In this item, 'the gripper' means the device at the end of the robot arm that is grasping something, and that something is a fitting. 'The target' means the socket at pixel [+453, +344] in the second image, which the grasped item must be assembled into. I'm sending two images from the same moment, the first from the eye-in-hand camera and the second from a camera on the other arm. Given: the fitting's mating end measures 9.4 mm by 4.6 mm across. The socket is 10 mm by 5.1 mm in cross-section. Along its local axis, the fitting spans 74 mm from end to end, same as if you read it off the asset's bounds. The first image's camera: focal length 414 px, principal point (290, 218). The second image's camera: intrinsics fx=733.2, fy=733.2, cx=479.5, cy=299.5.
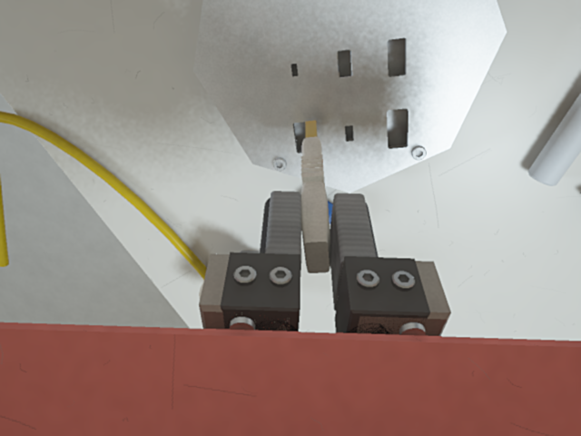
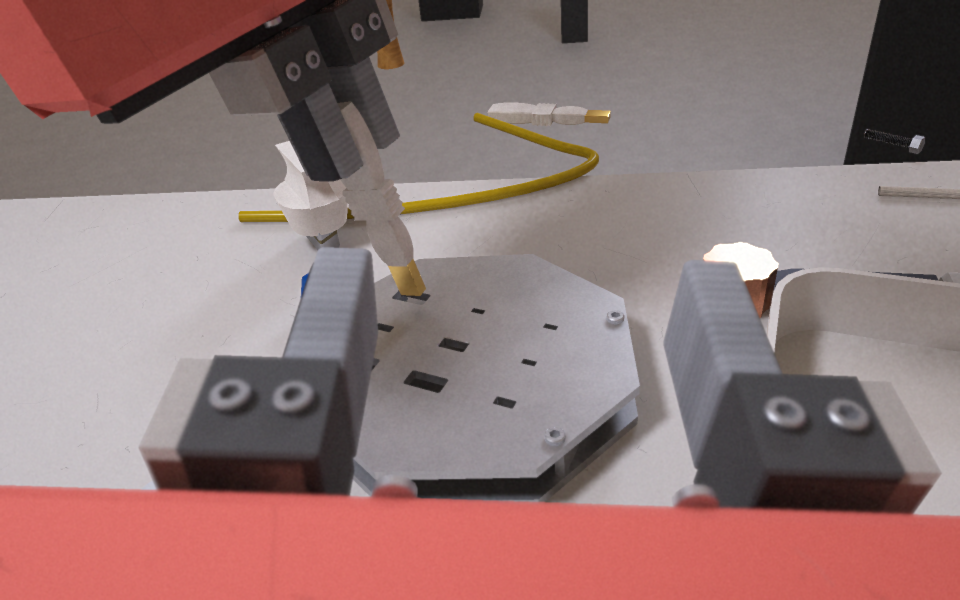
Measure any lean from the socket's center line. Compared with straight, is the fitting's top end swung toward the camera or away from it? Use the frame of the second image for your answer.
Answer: The top end is swung away from the camera.
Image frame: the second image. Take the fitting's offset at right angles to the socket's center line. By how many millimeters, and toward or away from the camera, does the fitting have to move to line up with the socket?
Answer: 26.0 mm toward the camera.
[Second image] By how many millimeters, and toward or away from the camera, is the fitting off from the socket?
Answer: 26.0 mm away from the camera.
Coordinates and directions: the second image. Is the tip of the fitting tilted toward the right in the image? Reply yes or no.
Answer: yes
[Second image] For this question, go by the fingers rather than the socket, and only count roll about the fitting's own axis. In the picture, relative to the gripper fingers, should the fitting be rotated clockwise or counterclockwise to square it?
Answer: It should be rotated clockwise.
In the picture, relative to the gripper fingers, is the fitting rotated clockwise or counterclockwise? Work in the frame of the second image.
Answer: It's rotated counterclockwise.
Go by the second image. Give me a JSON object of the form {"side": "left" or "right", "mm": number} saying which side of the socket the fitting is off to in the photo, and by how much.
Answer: {"side": "left", "mm": 11.4}
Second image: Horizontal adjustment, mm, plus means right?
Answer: 11.4 mm
